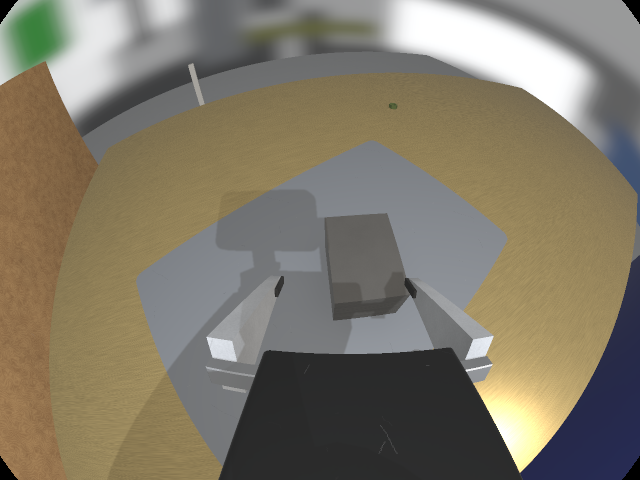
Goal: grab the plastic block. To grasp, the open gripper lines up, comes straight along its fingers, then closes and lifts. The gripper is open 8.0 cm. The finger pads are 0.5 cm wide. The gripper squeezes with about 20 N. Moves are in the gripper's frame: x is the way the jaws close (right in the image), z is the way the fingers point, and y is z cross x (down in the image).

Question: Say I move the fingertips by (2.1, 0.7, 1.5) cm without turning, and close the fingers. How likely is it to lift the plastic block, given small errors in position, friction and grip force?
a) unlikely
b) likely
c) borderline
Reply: a

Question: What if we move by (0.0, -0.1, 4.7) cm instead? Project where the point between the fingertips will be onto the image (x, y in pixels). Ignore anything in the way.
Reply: (342, 255)

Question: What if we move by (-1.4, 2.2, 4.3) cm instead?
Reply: (324, 282)
